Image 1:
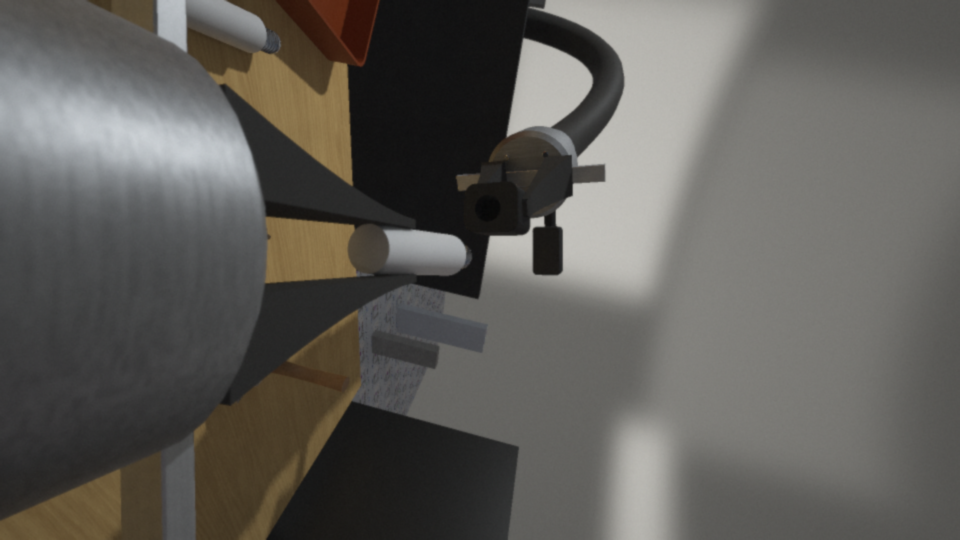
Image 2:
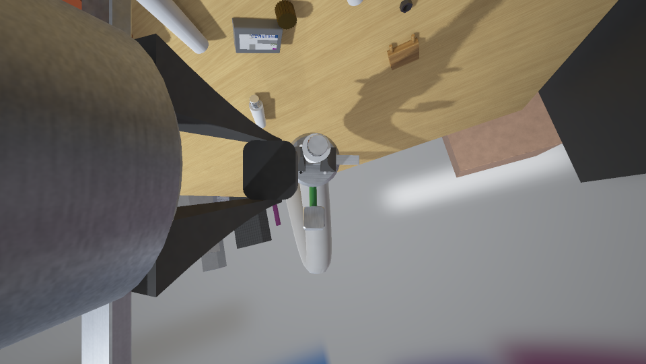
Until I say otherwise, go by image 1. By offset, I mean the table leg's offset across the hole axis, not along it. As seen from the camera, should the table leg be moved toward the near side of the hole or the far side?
near
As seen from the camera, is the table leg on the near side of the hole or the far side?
far
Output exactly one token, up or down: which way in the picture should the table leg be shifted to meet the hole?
up
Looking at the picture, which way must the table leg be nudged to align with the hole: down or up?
Up
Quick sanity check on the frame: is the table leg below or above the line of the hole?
Below
